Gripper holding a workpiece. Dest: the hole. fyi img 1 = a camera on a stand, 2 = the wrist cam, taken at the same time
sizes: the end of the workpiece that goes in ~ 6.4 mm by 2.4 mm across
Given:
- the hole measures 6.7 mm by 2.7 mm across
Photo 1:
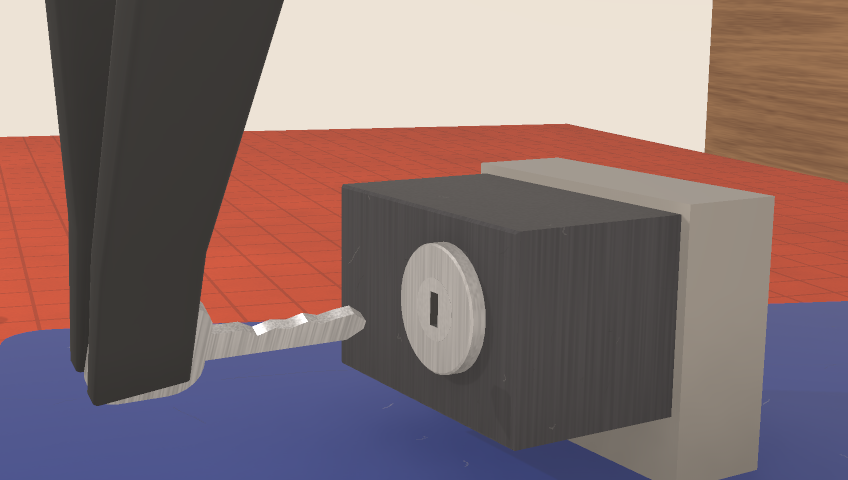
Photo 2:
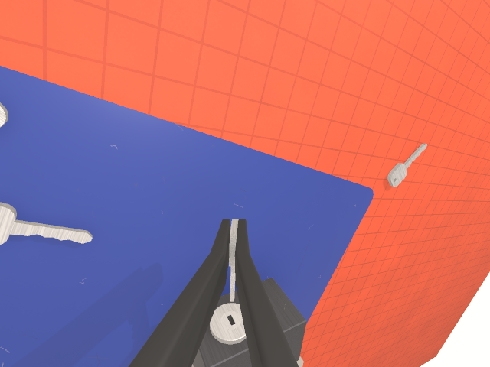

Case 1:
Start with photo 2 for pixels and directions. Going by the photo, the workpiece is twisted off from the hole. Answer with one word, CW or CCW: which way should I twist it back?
CCW
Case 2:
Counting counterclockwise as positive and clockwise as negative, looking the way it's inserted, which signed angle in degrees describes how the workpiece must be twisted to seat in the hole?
28°
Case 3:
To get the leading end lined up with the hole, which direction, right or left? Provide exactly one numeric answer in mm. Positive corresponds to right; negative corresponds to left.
-0.3
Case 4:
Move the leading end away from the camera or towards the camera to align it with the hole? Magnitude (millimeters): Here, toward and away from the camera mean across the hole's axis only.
Towards, 0.5 mm
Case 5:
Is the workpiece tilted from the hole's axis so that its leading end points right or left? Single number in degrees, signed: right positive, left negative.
0
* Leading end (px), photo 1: (361, 320)
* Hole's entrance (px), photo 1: (434, 309)
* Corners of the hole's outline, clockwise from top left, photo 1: (430, 291), (438, 293), (437, 327), (430, 324)
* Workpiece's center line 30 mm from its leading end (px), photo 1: (210, 341)
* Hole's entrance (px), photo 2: (231, 320)
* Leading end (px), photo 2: (232, 300)
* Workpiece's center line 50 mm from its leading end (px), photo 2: (234, 227)
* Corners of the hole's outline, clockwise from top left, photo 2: (226, 316), (231, 314), (235, 323), (231, 325)
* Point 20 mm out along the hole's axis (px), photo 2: (231, 295)
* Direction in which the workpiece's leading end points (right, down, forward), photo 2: [-0.05, 0.91, 0.41]
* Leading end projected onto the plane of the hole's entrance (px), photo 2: (231, 319)
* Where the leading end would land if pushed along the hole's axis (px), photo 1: (432, 310)
